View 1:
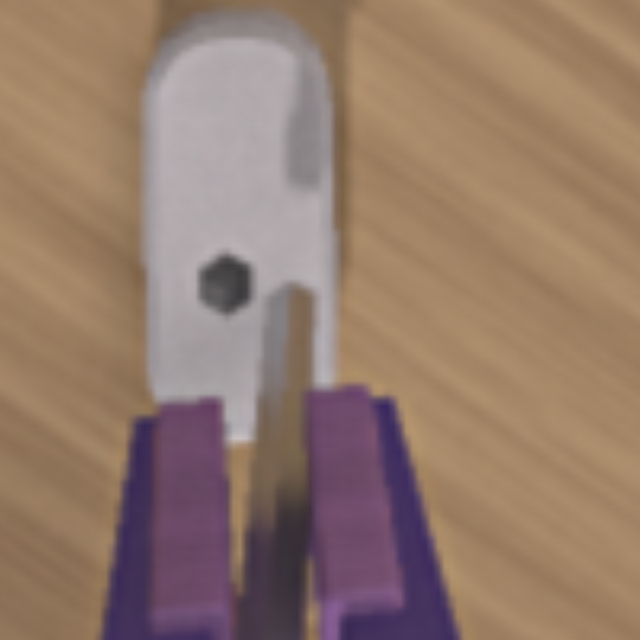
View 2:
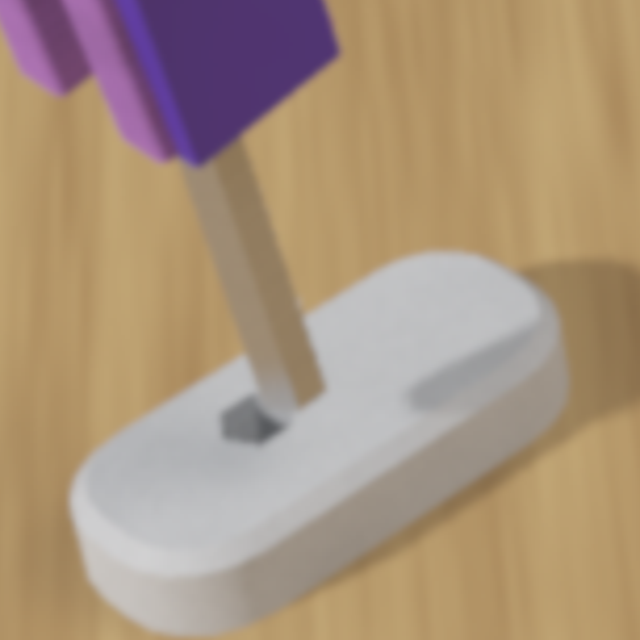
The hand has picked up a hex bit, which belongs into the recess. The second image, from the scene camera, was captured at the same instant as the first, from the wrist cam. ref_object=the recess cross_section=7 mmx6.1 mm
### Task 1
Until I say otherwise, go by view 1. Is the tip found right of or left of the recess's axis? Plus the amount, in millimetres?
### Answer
Right, 7.2 mm

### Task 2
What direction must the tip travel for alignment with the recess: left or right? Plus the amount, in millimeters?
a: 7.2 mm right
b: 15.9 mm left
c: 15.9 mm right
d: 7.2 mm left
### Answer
d

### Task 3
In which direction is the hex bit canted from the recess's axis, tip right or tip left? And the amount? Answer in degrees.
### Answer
Right, 3 deg

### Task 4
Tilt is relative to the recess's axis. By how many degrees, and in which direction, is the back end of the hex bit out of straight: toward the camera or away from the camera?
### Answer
4°, away from the camera

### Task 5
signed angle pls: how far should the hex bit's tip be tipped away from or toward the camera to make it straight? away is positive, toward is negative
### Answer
+4°

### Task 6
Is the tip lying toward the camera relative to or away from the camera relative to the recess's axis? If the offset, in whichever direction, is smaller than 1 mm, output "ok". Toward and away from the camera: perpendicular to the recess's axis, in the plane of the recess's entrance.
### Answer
ok
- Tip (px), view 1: (292, 306)
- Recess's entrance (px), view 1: (226, 284)
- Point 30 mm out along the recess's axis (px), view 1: (222, 403)
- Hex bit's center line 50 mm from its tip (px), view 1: (274, 595)
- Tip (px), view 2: (294, 392)
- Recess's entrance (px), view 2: (256, 418)
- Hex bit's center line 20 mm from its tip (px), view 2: (232, 211)
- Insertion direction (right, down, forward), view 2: [0.05, 0.81, 0.58]
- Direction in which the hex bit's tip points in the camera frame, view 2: [0.14, 0.79, 0.59]
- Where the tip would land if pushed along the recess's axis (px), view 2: (308, 456)
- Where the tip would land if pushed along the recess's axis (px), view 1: (291, 281)

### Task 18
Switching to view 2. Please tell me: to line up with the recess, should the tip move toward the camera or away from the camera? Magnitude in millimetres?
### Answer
Away, 6.3 mm

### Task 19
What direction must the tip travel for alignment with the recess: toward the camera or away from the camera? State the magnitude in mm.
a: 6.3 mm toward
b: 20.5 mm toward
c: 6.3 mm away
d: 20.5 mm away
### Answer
c
